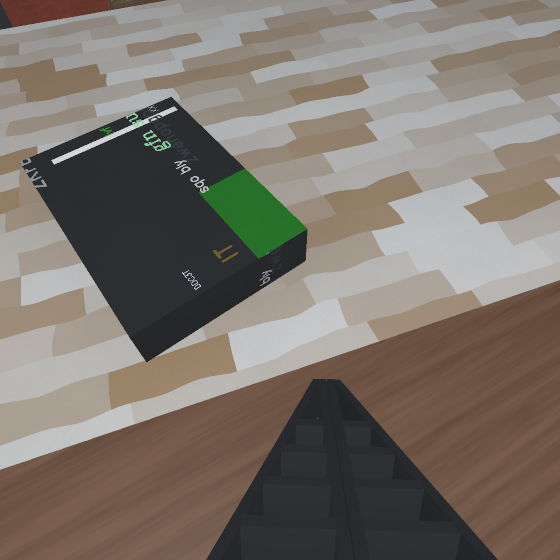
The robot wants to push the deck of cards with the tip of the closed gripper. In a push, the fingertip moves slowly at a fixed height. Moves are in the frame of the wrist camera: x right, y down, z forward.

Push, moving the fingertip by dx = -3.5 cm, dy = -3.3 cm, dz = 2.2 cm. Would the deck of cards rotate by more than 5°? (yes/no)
no
